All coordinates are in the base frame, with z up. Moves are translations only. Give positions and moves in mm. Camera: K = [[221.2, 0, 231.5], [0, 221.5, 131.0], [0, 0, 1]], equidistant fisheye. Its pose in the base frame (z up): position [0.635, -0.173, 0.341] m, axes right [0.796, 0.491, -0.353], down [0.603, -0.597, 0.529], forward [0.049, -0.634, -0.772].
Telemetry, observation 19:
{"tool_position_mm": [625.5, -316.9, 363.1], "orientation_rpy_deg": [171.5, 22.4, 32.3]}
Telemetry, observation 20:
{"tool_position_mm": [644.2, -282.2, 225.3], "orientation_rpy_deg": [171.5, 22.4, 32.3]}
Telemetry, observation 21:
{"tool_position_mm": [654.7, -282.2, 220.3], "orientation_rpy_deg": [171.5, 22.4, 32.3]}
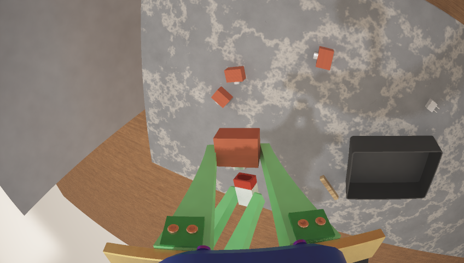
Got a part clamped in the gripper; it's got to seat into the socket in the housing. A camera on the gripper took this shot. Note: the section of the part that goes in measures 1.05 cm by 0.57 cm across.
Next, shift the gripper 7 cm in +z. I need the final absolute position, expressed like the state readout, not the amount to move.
[654.7, -282.2, 290.3]
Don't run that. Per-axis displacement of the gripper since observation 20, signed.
[10.5, 0.0, -5.0]
